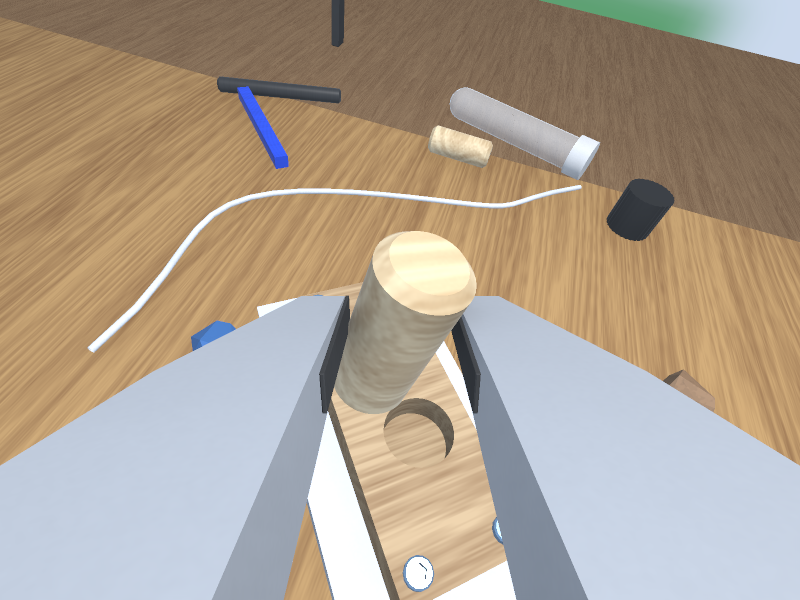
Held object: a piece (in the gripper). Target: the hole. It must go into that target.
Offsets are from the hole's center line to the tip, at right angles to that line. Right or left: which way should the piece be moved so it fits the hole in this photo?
right
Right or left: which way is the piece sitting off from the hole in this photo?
left
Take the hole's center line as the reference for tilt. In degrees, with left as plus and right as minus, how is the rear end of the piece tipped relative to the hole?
-9°
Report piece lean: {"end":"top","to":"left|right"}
{"end":"top","to":"right"}
